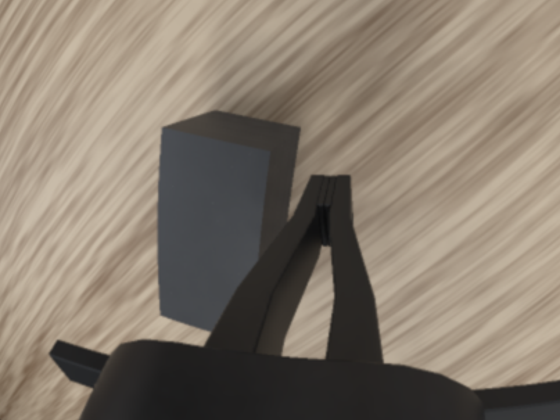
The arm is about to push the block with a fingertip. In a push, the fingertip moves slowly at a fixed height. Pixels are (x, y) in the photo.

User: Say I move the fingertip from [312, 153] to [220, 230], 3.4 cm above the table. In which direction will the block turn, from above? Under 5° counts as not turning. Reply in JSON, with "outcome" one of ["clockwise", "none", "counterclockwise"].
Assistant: {"outcome": "counterclockwise"}
